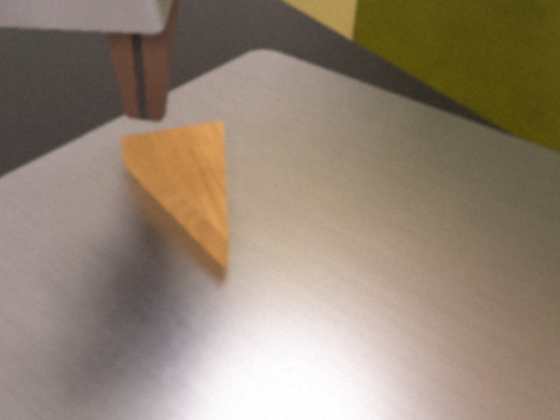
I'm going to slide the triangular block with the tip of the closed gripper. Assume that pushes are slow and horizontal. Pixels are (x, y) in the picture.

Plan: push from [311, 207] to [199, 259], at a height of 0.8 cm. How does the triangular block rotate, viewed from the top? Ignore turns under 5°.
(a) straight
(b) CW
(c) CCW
b
